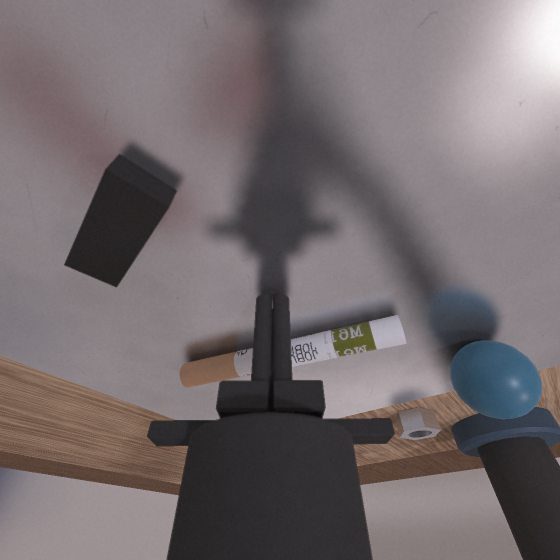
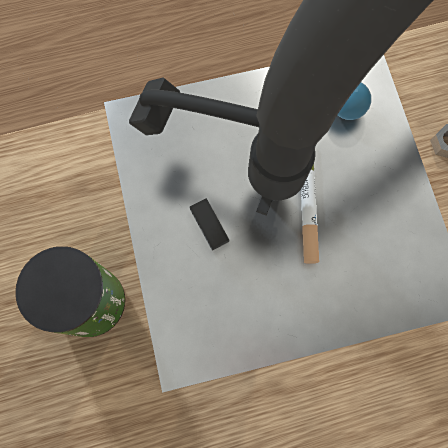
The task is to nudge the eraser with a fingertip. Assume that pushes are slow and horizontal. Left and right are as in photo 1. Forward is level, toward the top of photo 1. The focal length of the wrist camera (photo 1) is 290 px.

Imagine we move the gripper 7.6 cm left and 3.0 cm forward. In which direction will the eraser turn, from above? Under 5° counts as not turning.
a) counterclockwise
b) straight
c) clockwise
c

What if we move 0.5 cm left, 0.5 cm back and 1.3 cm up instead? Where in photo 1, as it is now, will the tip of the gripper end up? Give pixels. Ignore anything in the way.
(263, 334)

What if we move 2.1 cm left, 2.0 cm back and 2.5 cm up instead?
(232, 370)

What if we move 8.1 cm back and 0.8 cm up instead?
(274, 388)
